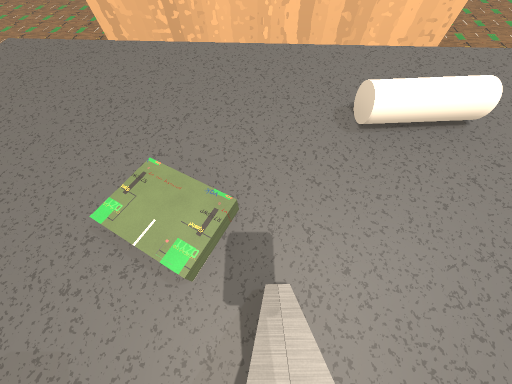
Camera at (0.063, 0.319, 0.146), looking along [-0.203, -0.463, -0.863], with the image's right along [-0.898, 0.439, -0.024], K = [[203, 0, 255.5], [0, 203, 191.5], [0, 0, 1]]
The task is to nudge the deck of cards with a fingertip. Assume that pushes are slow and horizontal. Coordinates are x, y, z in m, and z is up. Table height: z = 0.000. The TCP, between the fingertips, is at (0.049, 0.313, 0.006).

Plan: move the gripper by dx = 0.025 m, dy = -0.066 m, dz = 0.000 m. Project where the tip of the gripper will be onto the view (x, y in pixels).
(204, 218)

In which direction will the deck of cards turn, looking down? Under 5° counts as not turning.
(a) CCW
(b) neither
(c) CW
a
